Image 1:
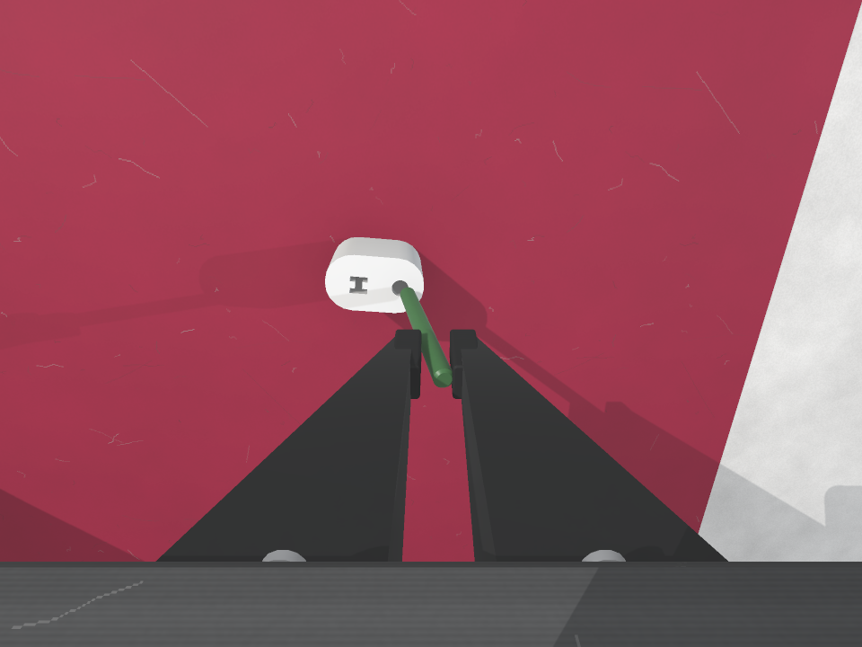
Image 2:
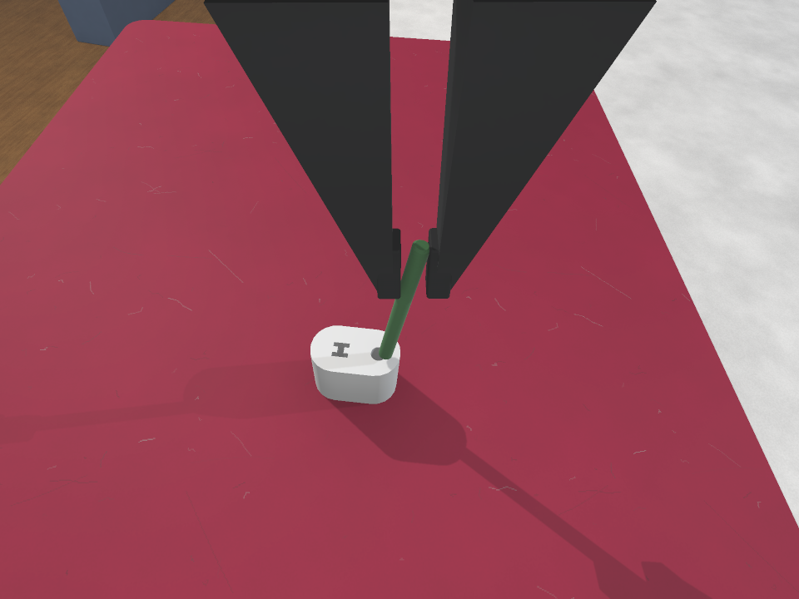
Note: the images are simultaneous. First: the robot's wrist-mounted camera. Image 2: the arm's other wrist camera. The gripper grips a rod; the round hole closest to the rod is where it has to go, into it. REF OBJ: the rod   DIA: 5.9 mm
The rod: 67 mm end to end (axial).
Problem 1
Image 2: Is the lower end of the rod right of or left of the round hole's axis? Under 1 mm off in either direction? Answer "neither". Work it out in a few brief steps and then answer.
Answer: Tip at (385, 354), round hole at (378, 353)
Gap along the axis ≈ 2.3 mm
Pushed straight in, it lands at (384, 357)
Its miss has a component of 6.6 px right
Scale that way ≈ 2.38 px/mm
Offset = 6.6 / 2.38 = 2.8 mm
=> Right
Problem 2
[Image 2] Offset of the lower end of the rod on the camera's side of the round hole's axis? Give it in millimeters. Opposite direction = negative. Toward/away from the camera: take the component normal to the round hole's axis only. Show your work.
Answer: Image 2: tip at (385, 354), round hole at (378, 353)
Image 1: tip at (407, 293), round hole at (400, 288)
Let g be the gap along the axis, d the offset away from image 2's camera, and s the offset to the right in image 2
s ≈ 2.8 mm
In image 2 it looks 0.0 mm out along the axis: 0.49 g + 0.87 d - 0.01 s = 0.0
In image 1 it looks 2.1 mm out along the axis: 0.33 g - 0.94 d + 0.04 s = 2.1
Solving: g = 2.3 mm, d = -1.3 mm
=> 1.3
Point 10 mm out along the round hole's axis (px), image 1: (400, 297)
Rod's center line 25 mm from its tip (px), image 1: (418, 318)
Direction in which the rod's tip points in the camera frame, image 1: [-0.19, -0.39, 0.90]
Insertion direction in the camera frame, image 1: [-0.06, -0.40, 0.91]
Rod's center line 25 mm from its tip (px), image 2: (396, 321)
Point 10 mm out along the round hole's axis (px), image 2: (379, 341)
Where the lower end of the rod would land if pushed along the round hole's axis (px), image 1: (407, 291)
